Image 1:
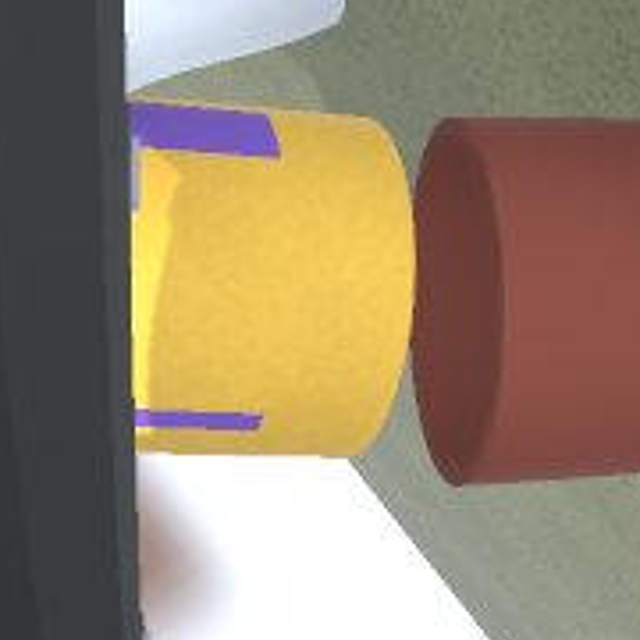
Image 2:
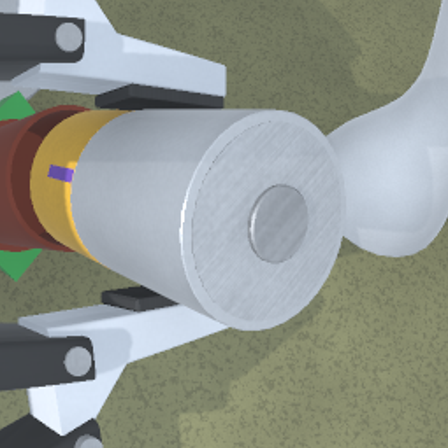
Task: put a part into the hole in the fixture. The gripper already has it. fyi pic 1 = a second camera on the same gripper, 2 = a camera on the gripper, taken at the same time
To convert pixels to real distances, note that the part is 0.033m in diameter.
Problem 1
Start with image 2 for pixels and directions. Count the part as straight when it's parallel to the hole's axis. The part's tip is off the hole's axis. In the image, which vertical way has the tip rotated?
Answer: Up
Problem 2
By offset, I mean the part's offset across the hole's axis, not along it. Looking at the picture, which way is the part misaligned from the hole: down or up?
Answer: Down
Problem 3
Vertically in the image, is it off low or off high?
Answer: Low
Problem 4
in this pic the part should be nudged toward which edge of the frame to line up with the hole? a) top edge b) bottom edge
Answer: a
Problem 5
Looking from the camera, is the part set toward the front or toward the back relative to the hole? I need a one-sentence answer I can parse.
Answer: It is set toward the back.
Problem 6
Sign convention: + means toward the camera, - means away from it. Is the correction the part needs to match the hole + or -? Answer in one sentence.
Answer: The correction is +.
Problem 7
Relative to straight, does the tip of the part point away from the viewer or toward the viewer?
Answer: away
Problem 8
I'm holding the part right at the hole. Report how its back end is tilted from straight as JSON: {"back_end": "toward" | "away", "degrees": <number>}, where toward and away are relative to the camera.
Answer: {"back_end": "toward", "degrees": 5.7}
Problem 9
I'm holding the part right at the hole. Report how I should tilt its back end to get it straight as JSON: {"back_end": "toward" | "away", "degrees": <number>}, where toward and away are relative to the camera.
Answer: {"back_end": "away", "degrees": 5.7}
